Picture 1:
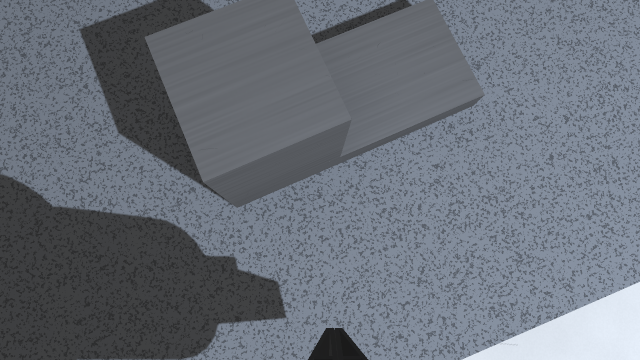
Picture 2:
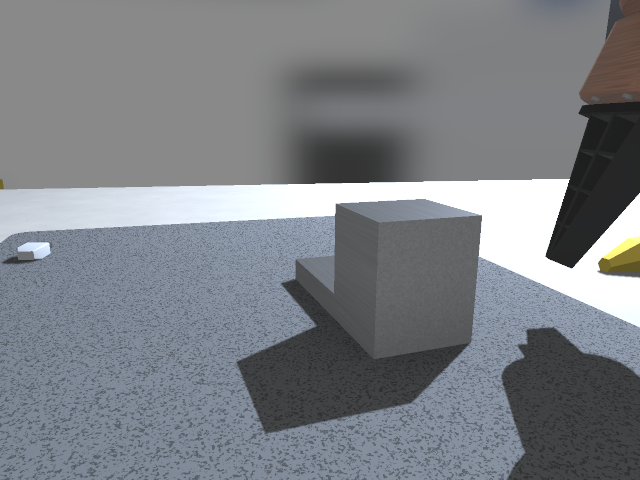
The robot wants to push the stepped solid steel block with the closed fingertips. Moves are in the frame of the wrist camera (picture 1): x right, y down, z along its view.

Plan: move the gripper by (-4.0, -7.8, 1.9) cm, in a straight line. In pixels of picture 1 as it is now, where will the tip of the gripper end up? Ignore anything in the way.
(237, 143)

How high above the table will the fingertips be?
2.6 cm

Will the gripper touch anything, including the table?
Yes.
